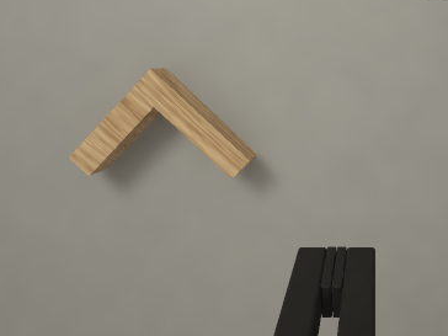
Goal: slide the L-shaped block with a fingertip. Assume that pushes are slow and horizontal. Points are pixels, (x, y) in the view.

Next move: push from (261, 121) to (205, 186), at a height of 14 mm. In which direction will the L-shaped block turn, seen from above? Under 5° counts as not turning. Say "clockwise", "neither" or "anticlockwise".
clockwise
